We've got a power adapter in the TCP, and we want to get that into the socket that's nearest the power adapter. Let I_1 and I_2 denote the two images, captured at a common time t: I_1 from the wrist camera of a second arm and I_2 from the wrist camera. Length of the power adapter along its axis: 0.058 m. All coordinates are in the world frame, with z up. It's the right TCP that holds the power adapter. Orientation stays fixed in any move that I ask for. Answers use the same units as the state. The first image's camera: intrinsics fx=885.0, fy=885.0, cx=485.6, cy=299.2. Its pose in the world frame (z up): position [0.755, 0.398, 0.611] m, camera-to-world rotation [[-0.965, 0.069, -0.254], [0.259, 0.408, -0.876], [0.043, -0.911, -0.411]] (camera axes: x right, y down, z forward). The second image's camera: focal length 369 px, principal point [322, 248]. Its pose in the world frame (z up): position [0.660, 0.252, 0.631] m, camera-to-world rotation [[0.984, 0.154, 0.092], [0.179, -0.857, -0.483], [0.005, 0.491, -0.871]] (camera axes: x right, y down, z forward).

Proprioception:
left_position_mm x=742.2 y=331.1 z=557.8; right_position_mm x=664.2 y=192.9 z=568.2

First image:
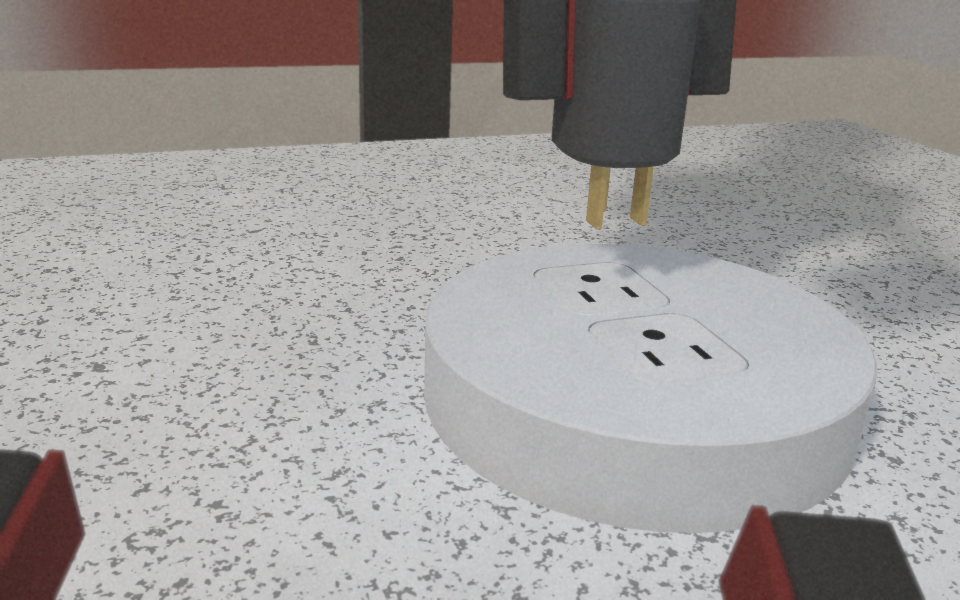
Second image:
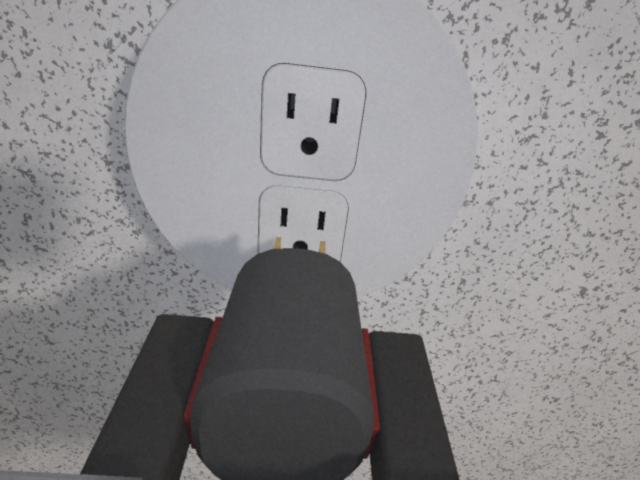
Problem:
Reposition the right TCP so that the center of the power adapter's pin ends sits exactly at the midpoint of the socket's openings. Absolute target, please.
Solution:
x=664.2 y=193.0 z=548.5
